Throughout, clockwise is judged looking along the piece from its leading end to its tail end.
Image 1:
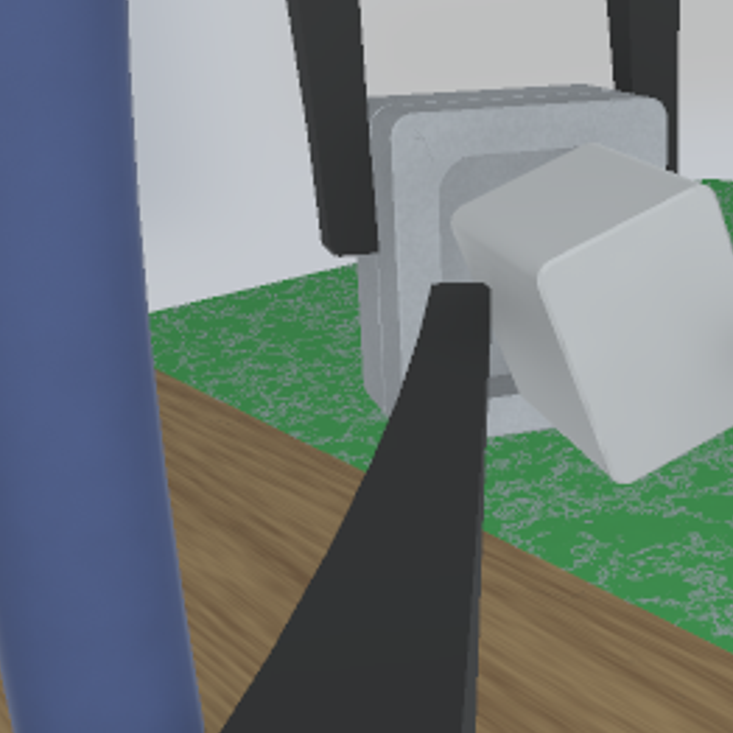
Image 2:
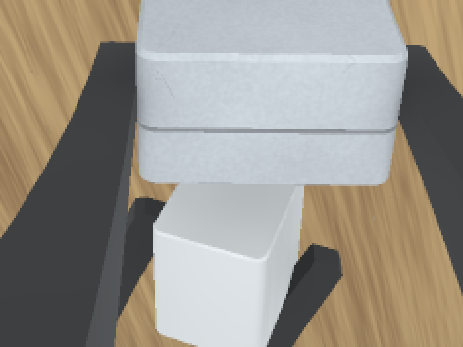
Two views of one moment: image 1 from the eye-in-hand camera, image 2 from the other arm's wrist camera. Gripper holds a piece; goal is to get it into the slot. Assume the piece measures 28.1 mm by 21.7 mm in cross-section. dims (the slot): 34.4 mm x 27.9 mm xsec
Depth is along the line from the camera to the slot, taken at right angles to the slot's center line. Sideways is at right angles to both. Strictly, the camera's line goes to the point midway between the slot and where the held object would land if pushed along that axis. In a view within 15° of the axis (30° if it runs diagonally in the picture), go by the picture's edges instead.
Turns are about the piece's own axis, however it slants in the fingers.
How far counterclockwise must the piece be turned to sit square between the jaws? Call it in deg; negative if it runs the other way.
+22
